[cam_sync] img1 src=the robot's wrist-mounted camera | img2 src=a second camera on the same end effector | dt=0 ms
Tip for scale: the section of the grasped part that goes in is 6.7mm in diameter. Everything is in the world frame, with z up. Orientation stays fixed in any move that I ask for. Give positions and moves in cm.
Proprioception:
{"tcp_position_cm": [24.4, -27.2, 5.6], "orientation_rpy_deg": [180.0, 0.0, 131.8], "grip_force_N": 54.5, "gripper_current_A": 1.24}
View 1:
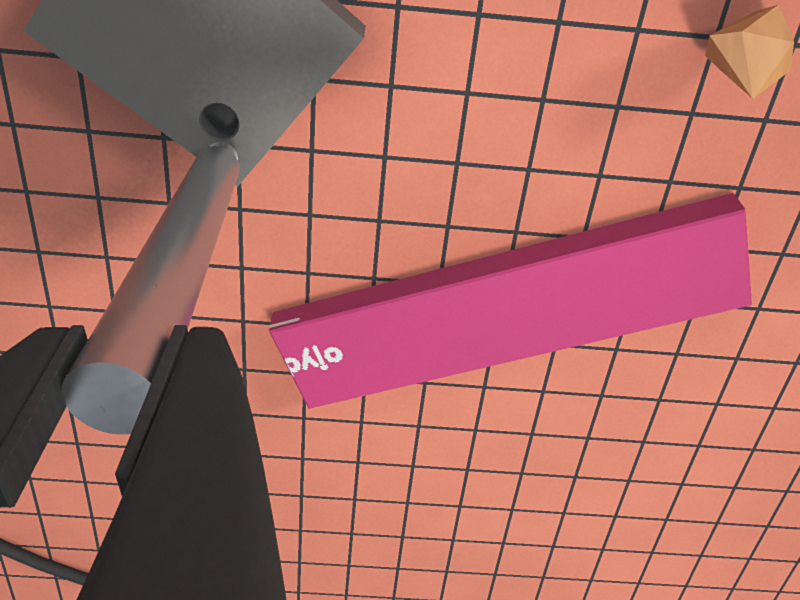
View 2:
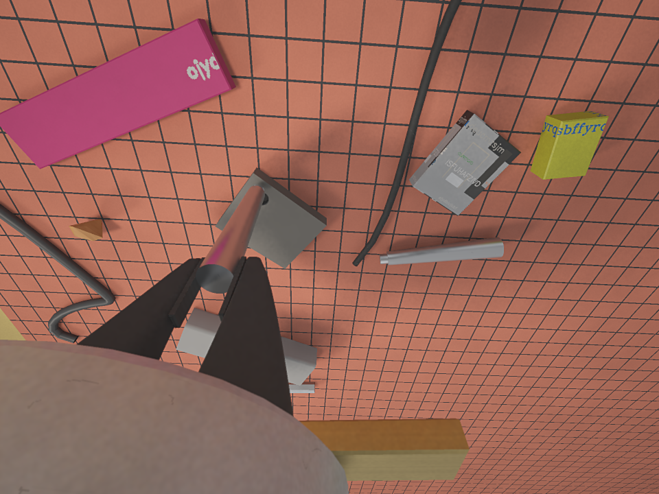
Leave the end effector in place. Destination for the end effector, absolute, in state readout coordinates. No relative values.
[24.4, -27.2, 5.6]
